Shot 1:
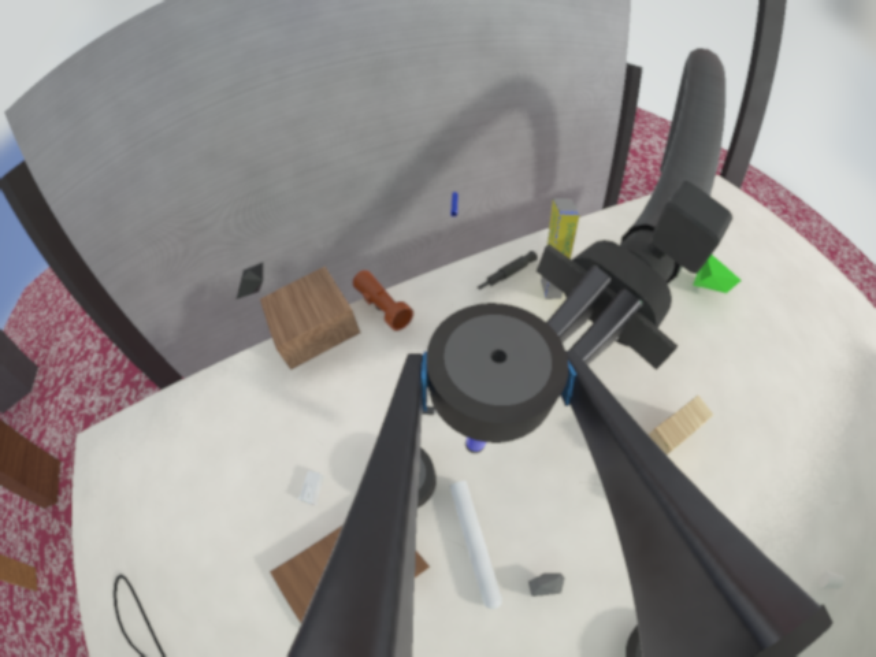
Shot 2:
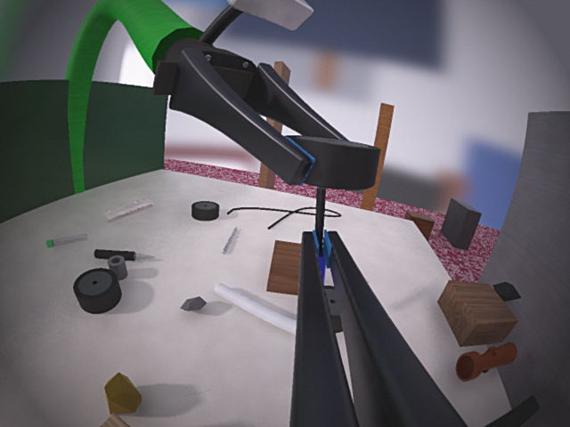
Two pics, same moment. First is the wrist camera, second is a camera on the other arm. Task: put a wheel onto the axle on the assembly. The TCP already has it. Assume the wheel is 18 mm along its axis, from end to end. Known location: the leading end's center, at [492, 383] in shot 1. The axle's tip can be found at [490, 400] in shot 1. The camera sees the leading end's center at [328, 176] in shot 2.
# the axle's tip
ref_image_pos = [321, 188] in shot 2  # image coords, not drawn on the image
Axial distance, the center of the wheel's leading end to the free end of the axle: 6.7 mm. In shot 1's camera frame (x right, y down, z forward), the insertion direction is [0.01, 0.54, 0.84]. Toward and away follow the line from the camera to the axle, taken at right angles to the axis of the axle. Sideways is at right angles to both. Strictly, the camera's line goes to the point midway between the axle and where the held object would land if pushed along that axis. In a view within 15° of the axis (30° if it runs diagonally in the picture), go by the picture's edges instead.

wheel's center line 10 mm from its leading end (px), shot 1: [495, 369]
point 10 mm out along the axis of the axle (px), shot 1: [493, 390]
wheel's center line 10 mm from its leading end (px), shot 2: [330, 156]
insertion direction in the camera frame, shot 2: [0.00, 0.95, 0.33]
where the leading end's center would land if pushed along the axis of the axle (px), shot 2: [327, 189]
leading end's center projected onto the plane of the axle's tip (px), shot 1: [490, 390]
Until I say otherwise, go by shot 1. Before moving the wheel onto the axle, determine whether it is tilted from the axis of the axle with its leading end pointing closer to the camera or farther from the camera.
closer
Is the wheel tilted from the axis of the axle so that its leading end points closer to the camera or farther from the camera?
closer
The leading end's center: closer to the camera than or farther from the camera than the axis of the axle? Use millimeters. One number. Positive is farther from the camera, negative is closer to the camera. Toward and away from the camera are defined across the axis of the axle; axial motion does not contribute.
3.9
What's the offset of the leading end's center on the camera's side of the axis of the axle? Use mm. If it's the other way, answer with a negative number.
-3.9
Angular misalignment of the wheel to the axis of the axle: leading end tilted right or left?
right
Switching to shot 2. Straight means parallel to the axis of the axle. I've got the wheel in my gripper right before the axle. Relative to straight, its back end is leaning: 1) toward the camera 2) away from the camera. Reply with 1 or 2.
1
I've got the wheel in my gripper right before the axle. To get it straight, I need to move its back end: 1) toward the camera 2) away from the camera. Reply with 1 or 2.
2
